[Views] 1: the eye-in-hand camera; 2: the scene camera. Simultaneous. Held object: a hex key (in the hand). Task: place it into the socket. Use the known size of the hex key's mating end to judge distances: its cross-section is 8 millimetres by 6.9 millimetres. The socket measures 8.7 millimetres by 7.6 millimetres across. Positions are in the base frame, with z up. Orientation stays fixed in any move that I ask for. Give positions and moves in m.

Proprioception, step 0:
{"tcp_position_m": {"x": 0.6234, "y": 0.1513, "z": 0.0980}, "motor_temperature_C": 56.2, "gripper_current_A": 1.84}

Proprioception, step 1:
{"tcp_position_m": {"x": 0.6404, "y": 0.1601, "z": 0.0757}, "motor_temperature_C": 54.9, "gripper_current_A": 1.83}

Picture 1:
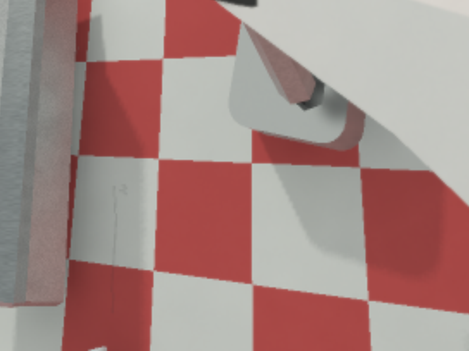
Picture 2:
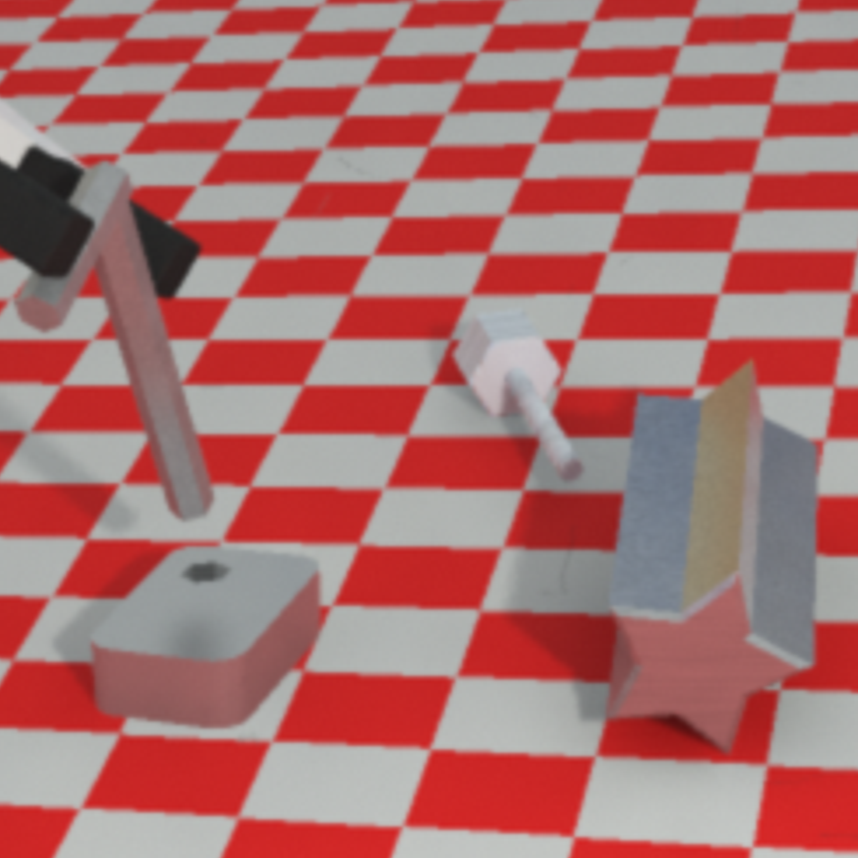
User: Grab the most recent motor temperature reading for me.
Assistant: 54.9 C

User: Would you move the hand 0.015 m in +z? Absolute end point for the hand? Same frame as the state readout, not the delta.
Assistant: {"x": 0.6404, "y": 0.1601, "z": 0.0907}

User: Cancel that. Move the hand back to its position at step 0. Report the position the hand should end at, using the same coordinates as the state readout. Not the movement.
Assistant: {"x": 0.6234, "y": 0.1513, "z": 0.0980}
